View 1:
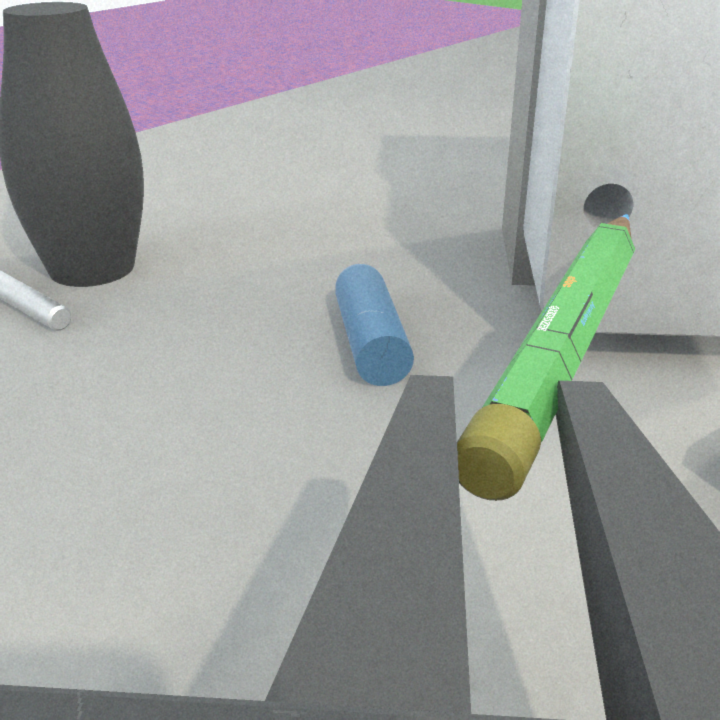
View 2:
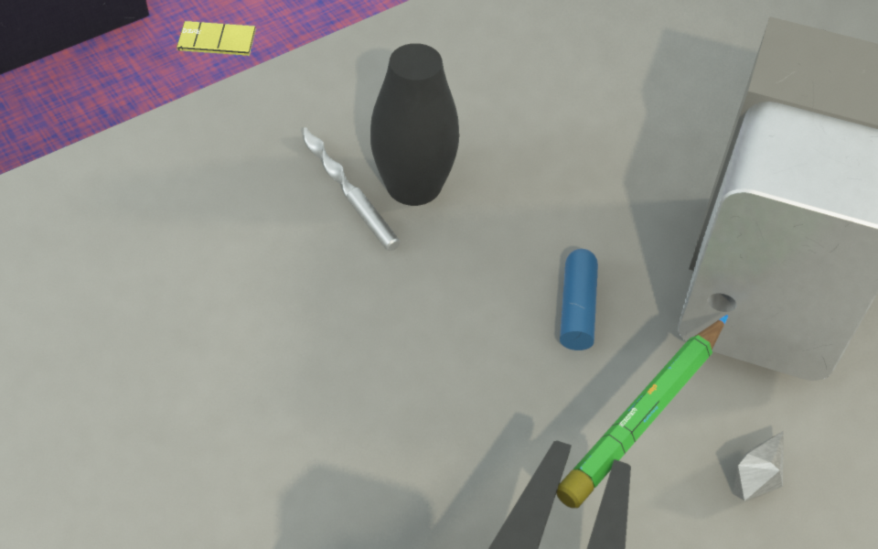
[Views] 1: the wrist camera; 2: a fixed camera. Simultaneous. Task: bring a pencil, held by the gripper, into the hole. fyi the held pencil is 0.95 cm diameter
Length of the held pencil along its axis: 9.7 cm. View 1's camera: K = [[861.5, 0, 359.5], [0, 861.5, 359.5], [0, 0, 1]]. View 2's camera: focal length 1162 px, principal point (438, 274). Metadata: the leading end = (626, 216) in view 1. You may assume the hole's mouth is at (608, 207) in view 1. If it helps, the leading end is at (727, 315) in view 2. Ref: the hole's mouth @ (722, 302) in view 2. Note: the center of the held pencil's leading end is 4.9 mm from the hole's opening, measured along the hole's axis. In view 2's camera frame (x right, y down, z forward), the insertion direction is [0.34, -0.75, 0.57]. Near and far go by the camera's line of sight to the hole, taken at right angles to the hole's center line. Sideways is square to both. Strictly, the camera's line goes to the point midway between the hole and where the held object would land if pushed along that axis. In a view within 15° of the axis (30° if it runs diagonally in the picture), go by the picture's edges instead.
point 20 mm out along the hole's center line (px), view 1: (625, 244)
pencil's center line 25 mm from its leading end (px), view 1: (602, 259)
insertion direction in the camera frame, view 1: [0.07, -0.52, 0.85]
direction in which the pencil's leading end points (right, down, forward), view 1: [0.42, -0.45, 0.79]
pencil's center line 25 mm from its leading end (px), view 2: (689, 359)
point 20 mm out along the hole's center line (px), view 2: (710, 346)
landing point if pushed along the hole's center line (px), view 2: (729, 305)
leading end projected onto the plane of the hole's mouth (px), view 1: (621, 208)

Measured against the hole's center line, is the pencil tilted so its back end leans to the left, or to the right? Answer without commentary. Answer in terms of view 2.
left

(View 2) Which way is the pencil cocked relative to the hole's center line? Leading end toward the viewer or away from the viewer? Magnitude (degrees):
3 degrees away

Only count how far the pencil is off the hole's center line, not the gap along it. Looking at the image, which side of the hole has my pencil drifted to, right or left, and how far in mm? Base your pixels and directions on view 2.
Right, 2.9 mm

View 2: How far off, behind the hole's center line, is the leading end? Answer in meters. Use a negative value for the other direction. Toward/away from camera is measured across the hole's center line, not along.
0.0004

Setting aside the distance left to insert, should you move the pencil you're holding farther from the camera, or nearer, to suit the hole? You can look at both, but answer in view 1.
Nearer
